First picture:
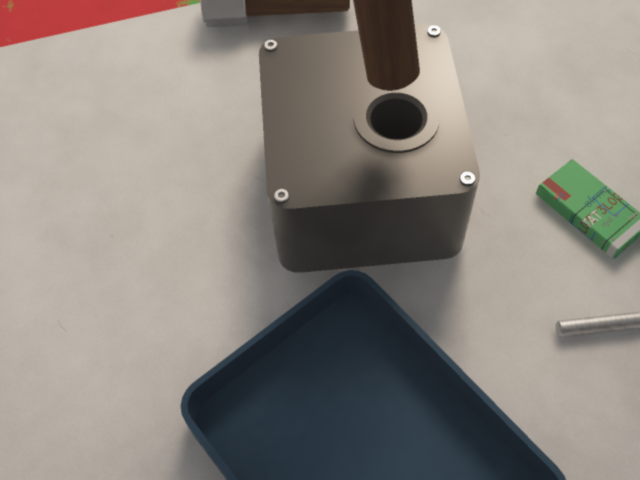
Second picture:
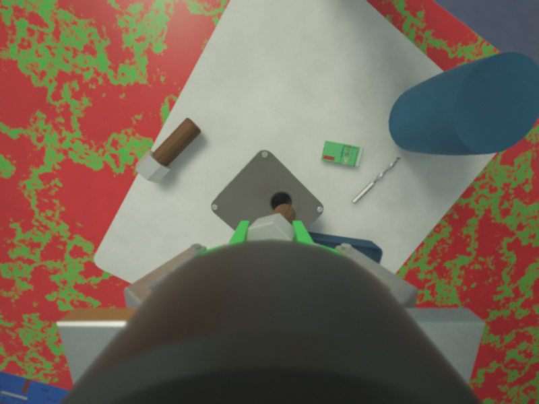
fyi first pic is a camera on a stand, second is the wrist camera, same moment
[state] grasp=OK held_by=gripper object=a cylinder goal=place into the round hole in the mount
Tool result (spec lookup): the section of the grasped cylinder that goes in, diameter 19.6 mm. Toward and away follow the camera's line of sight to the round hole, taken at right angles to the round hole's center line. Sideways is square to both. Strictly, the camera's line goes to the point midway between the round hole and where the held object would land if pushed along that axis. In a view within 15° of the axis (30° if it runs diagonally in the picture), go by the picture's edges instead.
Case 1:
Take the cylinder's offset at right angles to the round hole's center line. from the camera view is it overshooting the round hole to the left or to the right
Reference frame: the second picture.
to the left
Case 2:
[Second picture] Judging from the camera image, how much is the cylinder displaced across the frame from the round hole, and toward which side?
2 mm toward the left
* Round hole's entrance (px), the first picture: [396, 115]
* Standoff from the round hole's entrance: 26 mm
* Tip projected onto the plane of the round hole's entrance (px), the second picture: [281, 207]
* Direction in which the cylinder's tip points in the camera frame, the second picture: [0.19, -0.19, 0.96]
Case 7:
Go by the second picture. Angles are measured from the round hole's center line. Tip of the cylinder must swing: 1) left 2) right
1
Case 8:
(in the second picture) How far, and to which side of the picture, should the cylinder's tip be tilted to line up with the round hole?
12.0° to the left
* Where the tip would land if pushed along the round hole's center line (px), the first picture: [390, 121]
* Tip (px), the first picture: [393, 76]
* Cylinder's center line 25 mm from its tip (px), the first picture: [385, 17]
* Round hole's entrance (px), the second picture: [281, 203]
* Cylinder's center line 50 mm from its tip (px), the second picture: [275, 232]
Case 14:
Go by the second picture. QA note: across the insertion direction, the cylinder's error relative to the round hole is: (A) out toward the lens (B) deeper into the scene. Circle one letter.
B
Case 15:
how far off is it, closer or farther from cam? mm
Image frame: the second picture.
farther, 3 mm
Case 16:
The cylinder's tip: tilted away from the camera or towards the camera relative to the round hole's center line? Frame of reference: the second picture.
Away
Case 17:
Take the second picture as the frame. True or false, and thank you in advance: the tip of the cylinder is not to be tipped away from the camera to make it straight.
True
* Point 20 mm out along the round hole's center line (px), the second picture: [284, 208]
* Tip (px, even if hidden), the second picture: [284, 214]
